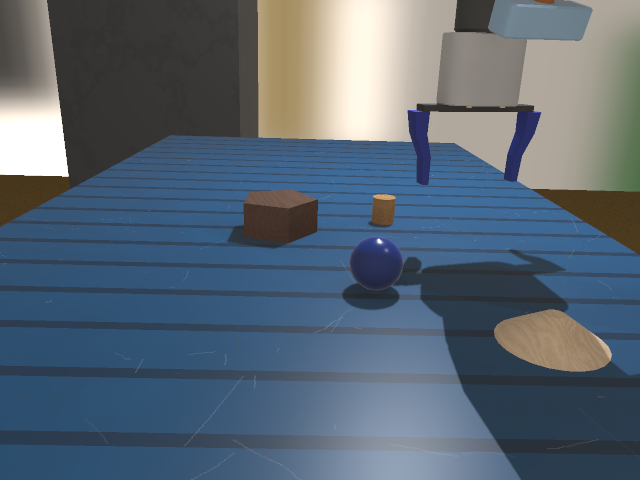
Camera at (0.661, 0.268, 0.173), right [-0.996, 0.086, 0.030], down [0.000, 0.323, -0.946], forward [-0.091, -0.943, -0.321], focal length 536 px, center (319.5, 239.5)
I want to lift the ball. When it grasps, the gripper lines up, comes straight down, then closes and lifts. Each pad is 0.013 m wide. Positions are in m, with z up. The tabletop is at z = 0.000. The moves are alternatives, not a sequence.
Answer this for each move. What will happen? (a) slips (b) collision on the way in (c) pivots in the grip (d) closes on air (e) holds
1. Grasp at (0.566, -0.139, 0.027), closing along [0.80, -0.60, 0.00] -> a
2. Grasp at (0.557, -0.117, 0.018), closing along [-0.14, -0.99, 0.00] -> a
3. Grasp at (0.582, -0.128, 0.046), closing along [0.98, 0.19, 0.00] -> d
